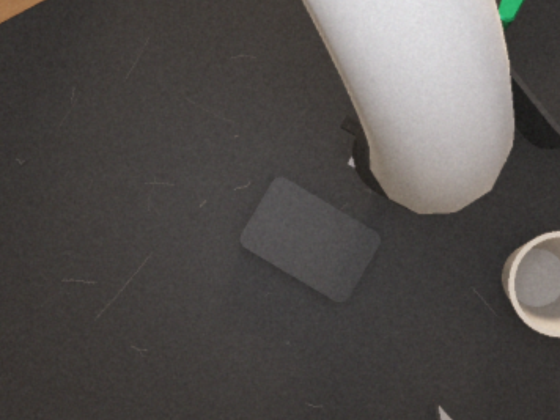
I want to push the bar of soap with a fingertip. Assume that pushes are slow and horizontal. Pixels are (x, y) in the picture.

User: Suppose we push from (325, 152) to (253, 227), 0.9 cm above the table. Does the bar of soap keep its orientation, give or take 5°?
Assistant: No.
